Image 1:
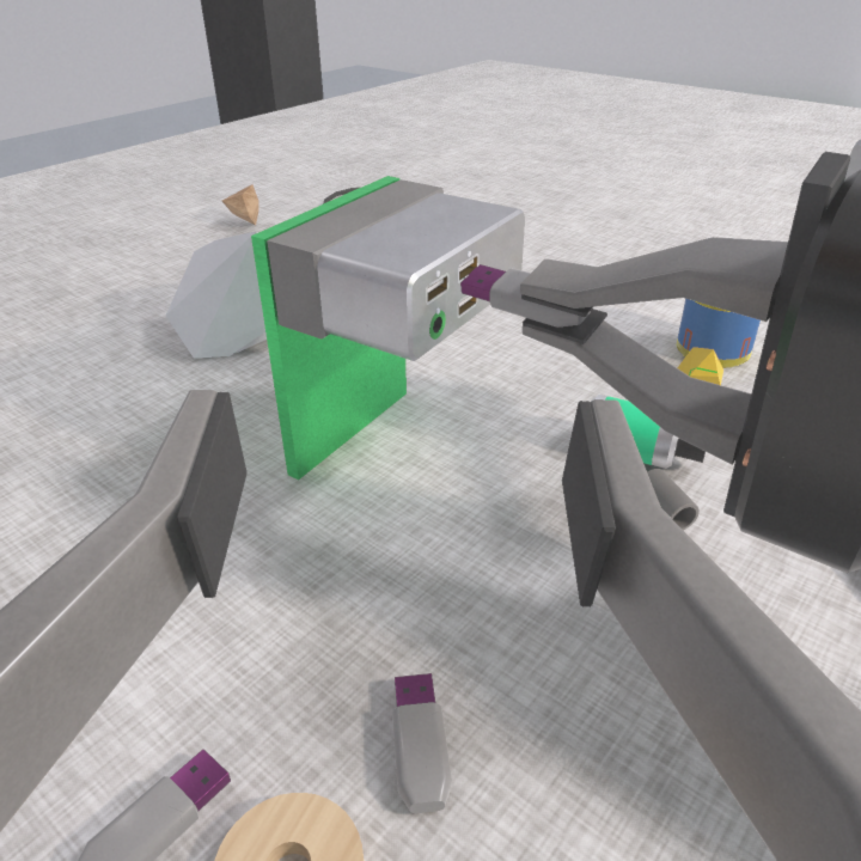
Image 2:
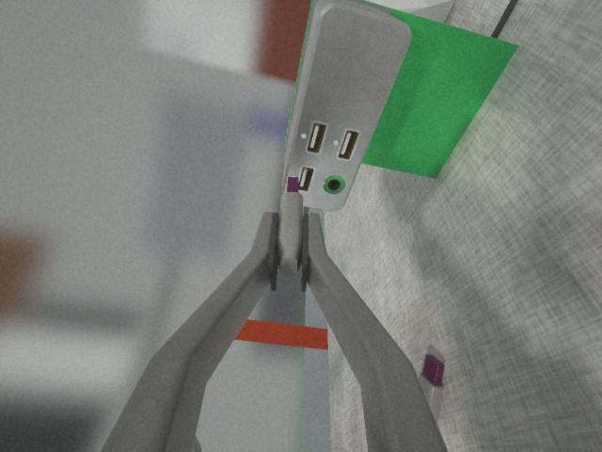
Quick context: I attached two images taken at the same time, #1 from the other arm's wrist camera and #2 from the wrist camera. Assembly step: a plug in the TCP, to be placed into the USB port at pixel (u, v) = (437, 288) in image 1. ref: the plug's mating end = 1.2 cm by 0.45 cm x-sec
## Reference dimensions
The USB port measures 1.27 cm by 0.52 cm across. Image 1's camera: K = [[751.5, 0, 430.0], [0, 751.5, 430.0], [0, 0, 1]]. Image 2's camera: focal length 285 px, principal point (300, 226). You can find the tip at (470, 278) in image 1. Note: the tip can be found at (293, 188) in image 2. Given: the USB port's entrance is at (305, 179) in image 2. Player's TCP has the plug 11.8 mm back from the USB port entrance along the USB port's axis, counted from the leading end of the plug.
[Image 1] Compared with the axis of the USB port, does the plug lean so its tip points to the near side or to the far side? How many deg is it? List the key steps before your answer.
If it were straight, the plug would be seen about 63° from end-on
It's seen about 60° from end-on
Its tail end leans 63 - 60 = 3° to the near side, so its tip points to the far side
Answer: 3 deg to the far side

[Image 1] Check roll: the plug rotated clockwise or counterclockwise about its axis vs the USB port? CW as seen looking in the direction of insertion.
counterclockwise

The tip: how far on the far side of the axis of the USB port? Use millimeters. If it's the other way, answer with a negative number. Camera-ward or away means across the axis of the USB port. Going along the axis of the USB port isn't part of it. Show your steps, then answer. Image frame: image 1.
Image 1: tip at (470, 278), USB port at (437, 288)
Image 2: tip at (293, 188), USB port at (305, 179)
Let g be the gap along the axis, d the offset away from image 1's camera, and s the offset downward in image 1
s ≈ -6.0 mm
In image 1 it looks 9.7 mm out along the axis: 0.87 g + 0.49 d + 0.01 s = 9.7
In image 2 it looks 3.7 mm out along the axis: 0.54 g - 0.63 d + 0.56 s = 3.7
Solving: g = 11.8 mm, d = -1.1 mm
Answer: -1.1

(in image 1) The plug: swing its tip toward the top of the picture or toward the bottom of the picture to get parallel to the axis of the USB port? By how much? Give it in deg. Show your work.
Tip at (470, 278)
10 mm back along its center line: (496, 285)
If it were straight, that would be at (496, 285)
The difference has a component of 0.7 px toward the bottom of the picture
At about 3.14 px/mm, that's 0.7 / 3.14 = 0.2 mm
Its tail end leans asin(0.2 / 10) = 1° that way, so its tip points toward the top of the picture
Answer: 1 deg down
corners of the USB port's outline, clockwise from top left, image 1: (427, 288), (447, 275), (447, 288), (427, 302)
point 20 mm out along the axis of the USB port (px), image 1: (488, 302)
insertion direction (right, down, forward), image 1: [-0.84, -0.31, 0.45]
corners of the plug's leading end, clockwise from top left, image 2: (287, 176), (298, 176), (298, 199), (288, 199)
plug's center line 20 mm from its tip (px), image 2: (291, 220)
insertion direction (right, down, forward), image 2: [0.01, -0.67, 0.75]
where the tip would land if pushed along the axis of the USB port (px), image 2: (294, 173)
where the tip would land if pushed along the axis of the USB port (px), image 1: (440, 270)

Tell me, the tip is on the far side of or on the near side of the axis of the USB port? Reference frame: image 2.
near side

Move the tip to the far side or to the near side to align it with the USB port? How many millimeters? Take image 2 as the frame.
2.9 mm to the far side

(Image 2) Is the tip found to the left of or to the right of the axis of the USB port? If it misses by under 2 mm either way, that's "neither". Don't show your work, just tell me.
left

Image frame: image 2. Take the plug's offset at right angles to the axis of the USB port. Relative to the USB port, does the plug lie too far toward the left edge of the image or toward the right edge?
It lies too far toward the left edge.
